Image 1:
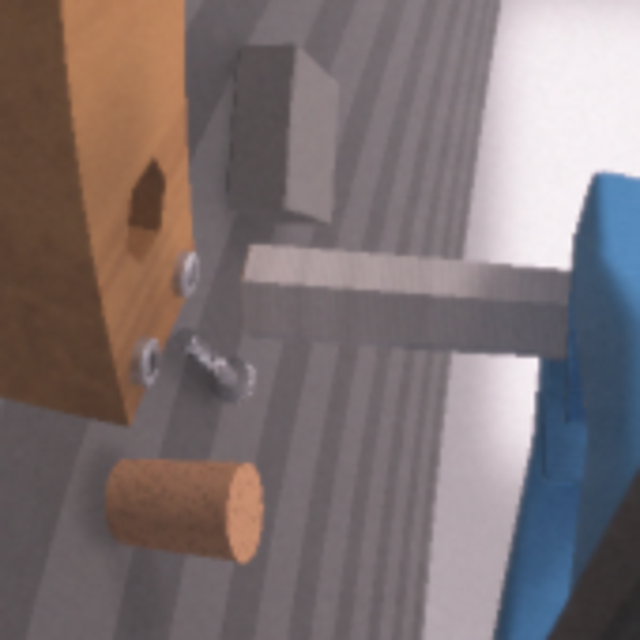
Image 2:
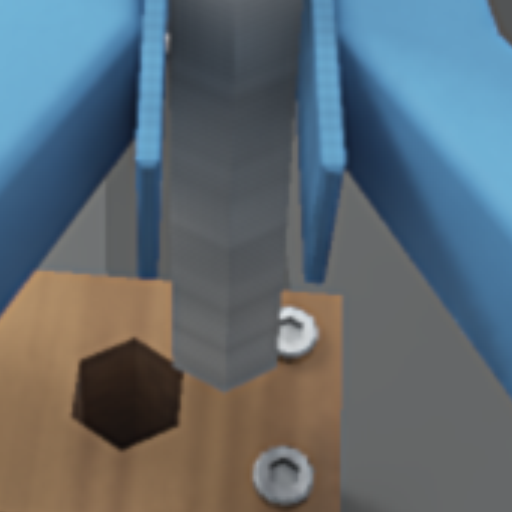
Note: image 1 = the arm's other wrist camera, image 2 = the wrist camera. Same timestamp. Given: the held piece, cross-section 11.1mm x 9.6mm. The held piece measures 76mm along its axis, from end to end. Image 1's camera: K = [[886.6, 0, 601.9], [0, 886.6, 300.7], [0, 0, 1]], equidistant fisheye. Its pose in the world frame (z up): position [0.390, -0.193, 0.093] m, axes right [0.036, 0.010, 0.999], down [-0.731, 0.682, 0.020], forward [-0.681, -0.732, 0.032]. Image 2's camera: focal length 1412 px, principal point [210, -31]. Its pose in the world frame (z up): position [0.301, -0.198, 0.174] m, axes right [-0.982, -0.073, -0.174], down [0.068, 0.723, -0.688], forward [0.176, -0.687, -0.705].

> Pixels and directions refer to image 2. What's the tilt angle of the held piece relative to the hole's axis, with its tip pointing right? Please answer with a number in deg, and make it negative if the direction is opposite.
1
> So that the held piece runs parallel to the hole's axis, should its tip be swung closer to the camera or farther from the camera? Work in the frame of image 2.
Farther
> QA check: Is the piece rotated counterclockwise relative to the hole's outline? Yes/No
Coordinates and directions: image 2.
Yes
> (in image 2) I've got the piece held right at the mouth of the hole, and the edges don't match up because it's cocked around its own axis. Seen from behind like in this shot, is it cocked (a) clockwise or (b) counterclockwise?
b
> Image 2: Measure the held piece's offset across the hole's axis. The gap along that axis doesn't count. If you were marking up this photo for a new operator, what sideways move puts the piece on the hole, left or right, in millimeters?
Left, 9.2 mm
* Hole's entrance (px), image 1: [146, 211]
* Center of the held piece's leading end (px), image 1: [246, 291]
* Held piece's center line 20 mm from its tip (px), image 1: [420, 304]
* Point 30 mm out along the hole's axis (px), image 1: [413, 259]
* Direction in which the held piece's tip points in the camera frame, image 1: [-0.97, -0.07, -0.23]
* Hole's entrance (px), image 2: [128, 392]
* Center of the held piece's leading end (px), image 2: [224, 343]
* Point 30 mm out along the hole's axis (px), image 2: [125, 225]
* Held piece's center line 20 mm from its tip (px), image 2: [228, 202]
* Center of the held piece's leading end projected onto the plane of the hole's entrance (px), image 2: [219, 400]
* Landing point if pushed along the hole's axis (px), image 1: [154, 274]
